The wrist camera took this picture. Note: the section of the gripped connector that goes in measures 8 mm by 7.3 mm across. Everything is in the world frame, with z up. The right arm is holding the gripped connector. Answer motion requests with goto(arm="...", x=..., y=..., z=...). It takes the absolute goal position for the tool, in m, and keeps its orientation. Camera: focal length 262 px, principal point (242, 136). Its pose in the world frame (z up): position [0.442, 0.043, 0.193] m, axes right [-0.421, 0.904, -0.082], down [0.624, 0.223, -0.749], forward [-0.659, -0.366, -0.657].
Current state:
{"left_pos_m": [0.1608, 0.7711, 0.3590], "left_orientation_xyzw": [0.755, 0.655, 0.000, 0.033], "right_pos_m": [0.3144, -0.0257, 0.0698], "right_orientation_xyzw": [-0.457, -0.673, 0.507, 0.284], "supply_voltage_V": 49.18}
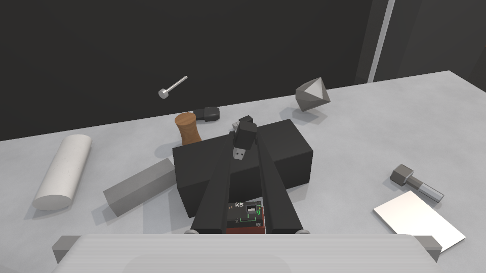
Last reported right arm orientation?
[-0.457, -0.673, 0.507, 0.284]
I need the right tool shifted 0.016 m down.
goto(arm="right", x=0.3144, y=-0.0257, z=0.0538)
